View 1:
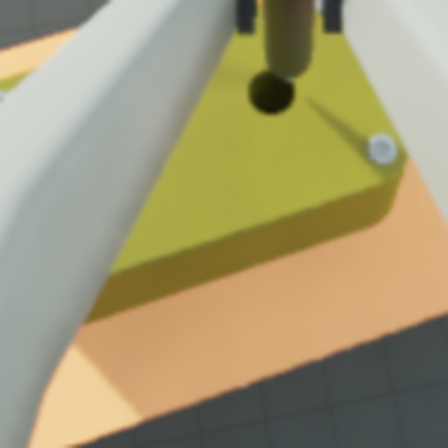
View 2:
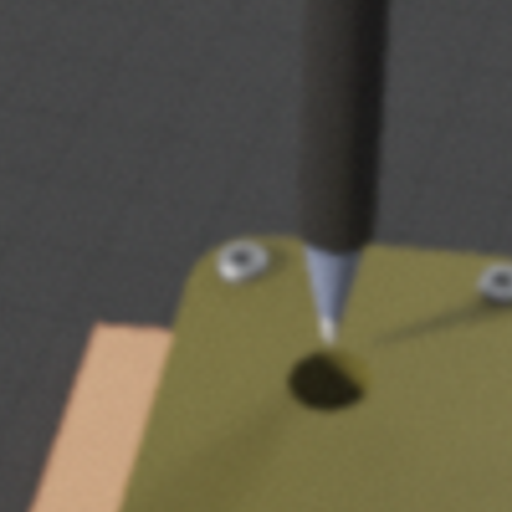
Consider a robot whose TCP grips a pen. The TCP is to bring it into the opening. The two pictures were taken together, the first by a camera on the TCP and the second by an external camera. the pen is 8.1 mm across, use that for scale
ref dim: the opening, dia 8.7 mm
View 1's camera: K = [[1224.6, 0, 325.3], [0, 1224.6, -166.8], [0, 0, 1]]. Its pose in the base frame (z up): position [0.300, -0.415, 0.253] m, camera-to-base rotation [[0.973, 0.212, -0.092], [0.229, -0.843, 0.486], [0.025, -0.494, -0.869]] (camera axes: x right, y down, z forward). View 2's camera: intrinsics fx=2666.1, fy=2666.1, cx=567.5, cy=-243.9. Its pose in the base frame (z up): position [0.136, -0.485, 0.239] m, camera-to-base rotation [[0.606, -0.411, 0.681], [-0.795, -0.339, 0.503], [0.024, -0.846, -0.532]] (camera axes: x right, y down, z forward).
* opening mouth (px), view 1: [271, 91]
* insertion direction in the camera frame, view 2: [-0.02, 0.85, 0.53]
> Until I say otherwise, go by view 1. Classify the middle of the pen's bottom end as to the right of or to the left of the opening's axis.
right
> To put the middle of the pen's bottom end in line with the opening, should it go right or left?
left
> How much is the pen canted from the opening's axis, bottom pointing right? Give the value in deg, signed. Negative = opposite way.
0
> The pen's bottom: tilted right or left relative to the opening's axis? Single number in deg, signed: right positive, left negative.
0
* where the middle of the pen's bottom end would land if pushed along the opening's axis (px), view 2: [331, 357]
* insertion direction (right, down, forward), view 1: [-0.03, 0.49, 0.87]
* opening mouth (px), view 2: [330, 380]
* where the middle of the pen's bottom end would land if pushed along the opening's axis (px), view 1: [288, 84]
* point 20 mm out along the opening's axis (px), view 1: [270, 53]
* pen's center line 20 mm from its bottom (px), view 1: [288, 48]
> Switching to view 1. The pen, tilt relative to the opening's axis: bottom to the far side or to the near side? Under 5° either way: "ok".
ok
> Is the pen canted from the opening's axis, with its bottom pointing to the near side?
no
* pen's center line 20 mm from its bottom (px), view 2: [338, 197]
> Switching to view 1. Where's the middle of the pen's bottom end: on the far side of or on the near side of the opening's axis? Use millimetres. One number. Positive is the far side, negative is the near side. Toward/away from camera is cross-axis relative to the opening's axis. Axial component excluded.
1
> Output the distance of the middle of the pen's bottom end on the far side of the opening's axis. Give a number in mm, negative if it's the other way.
1
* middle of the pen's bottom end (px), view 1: [288, 79]
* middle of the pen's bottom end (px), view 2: [330, 341]
